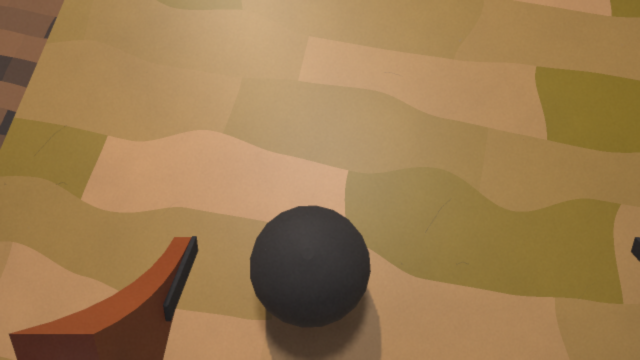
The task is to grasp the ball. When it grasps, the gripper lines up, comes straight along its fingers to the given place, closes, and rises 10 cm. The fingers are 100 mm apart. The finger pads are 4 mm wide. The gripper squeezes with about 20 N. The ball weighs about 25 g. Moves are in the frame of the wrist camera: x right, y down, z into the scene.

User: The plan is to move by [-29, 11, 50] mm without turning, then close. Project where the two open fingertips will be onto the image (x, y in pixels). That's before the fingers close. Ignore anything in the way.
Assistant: [142, 260] and [453, 261]

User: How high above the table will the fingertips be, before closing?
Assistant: 42 mm

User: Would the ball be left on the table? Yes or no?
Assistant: Yes

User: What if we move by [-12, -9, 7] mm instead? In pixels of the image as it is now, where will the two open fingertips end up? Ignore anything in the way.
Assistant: [156, 202] and [567, 203]
